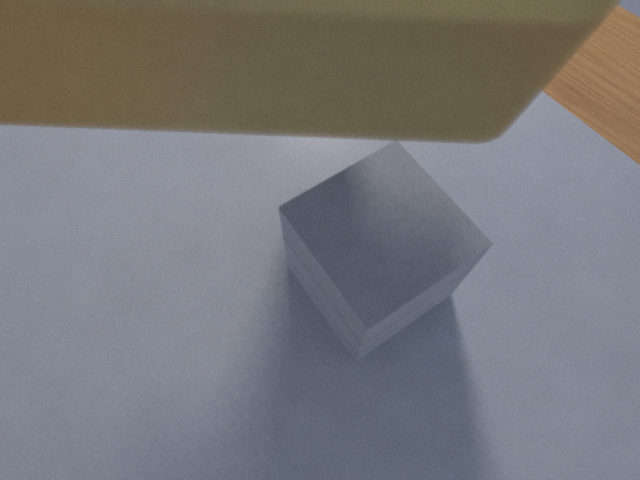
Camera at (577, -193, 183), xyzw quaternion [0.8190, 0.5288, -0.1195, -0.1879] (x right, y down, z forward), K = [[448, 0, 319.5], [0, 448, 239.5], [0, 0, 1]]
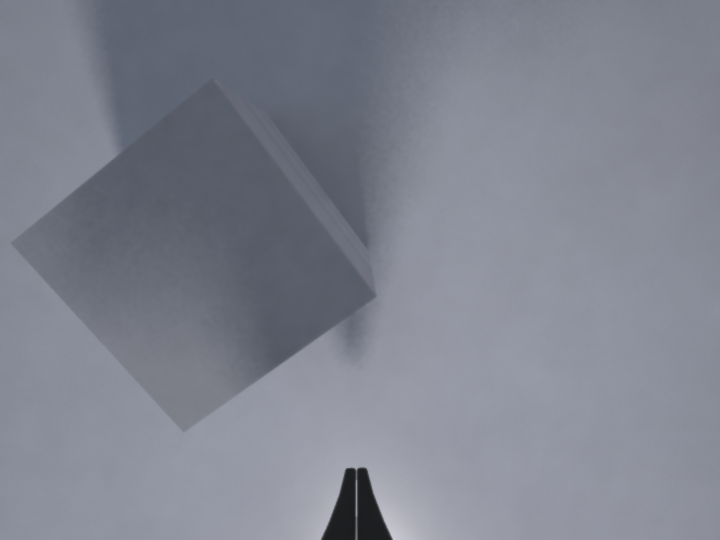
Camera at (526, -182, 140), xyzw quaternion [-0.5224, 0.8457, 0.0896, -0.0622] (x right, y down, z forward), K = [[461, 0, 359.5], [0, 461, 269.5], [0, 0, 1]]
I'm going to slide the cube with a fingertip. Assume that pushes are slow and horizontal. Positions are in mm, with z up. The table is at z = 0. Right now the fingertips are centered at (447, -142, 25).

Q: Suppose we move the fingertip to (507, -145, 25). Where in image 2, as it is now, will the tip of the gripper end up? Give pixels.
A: (262, 301)

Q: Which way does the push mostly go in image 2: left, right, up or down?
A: up

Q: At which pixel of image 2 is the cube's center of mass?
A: (230, 248)

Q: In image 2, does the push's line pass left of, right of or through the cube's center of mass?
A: Through it

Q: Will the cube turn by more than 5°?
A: No

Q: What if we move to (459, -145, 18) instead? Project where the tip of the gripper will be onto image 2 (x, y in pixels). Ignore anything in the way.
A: (346, 435)
